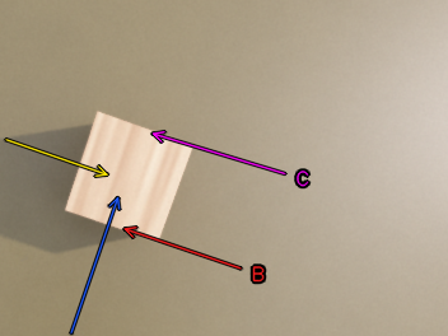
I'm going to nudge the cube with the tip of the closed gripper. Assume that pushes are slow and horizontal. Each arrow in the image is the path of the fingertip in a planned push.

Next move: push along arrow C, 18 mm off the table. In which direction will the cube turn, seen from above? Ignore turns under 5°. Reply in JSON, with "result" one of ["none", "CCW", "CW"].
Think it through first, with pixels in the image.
The push goes from (285, 173) to (153, 133).
In the image, it goes mostly left.
The center of mass is at (123, 179).
The push's line passes above the center of mass.
Pushing left, above the center of mass, turns it counterclockwise.
Answer: {"result": "CCW"}
